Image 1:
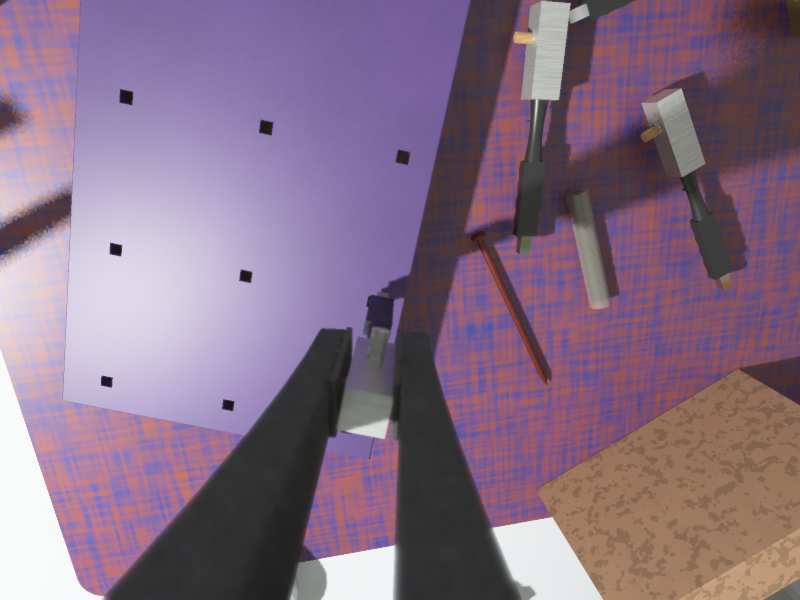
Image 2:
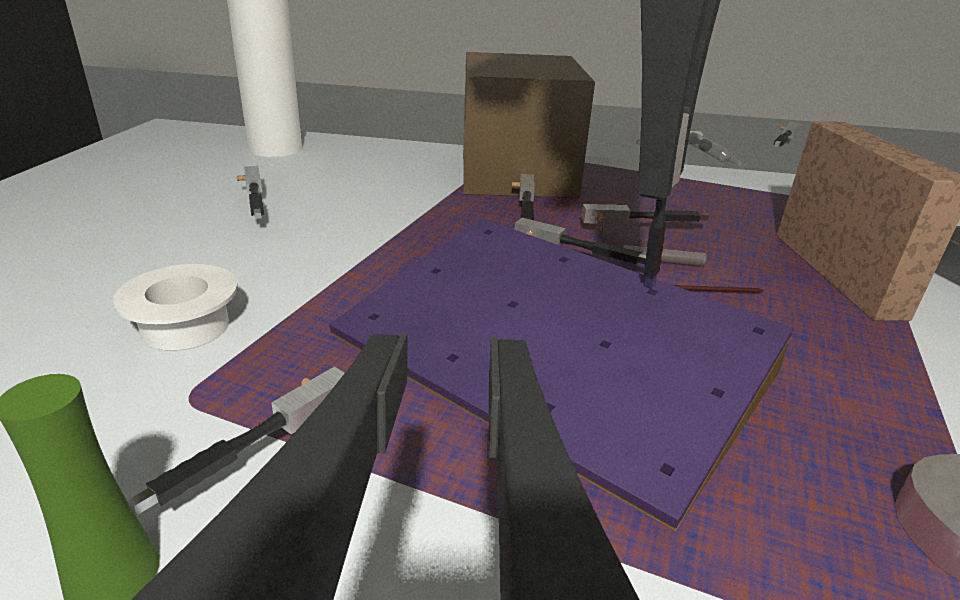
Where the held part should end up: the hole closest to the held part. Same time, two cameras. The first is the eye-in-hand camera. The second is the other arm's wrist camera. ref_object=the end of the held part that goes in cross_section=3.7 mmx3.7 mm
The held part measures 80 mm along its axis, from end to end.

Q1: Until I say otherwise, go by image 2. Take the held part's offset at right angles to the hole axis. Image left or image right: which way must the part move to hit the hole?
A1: Image right

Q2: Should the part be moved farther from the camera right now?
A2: No

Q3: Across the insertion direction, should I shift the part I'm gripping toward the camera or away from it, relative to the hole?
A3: I should shift it toward the camera.

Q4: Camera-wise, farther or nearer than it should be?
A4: Farther

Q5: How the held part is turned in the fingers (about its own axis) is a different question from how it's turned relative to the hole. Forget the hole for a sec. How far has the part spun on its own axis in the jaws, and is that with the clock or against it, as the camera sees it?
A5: 10 degrees with the clock
